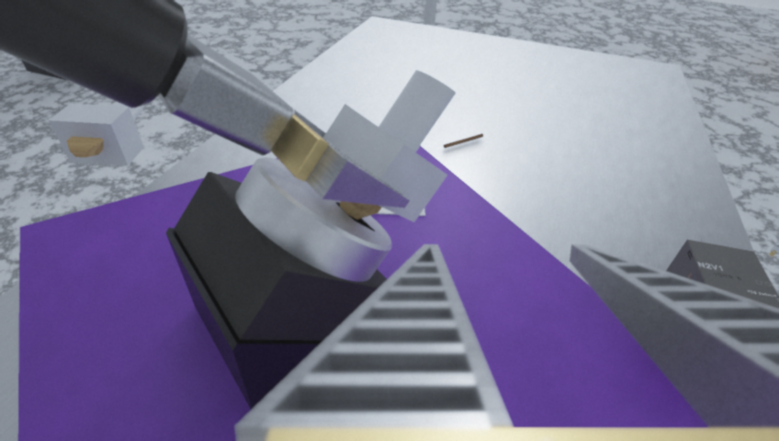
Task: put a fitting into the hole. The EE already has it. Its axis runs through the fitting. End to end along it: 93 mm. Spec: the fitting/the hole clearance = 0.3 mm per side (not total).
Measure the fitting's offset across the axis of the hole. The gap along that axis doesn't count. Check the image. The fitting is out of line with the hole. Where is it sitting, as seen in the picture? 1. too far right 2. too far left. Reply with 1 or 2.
2
